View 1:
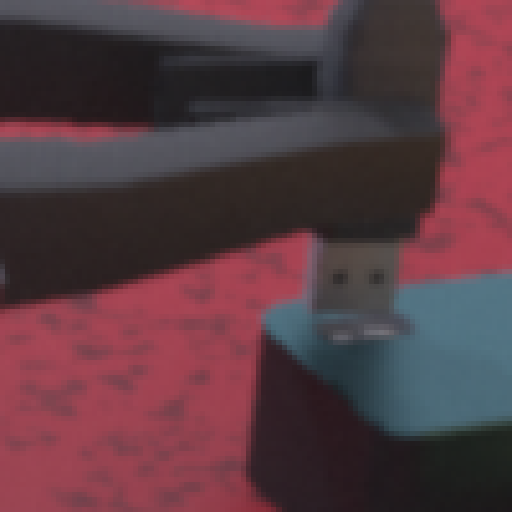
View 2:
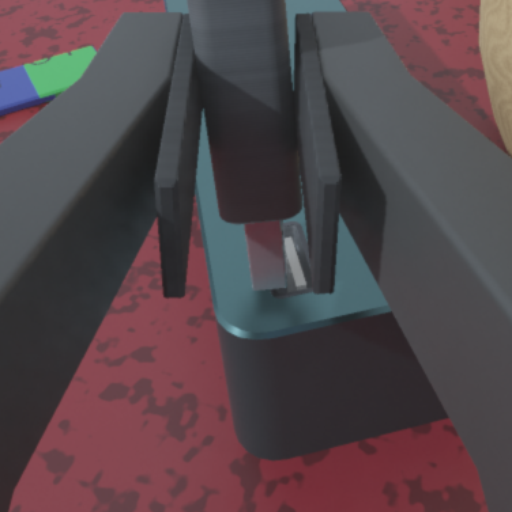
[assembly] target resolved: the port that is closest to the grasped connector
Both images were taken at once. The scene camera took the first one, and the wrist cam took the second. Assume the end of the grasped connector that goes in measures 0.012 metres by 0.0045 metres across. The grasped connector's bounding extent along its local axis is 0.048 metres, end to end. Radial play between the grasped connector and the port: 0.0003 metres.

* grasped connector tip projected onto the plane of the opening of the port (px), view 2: [270, 268]
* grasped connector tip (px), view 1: [347, 307]
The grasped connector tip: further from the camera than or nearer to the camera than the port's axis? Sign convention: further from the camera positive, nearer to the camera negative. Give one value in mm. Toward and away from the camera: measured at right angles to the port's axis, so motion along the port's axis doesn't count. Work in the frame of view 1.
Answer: 1.5
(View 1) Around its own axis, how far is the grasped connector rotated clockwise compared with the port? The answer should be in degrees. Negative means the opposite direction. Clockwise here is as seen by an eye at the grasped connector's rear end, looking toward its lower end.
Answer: 9
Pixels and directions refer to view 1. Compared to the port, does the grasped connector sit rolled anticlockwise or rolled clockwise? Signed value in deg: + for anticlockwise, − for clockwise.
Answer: -9
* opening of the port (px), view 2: [287, 257]
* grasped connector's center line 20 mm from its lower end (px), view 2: [254, 133]
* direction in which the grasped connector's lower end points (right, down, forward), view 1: [-0.15, 0.92, 0.36]
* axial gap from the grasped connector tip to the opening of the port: 1.9 mm
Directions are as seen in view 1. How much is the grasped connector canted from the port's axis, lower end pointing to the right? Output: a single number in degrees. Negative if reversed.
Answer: -1
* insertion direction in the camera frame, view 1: [-0.13, 0.92, 0.37]
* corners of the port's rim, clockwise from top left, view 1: [314, 325], [395, 313], [413, 329], [332, 341]
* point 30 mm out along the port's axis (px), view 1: [389, 126]
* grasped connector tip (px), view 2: [269, 258]
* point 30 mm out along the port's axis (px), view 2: [268, 68]
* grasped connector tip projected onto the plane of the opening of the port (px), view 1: [345, 320]
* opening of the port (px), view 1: [364, 327]
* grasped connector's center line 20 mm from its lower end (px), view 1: [366, 174]
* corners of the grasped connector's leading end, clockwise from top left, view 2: [252, 230], [283, 227], [287, 288], [252, 292]
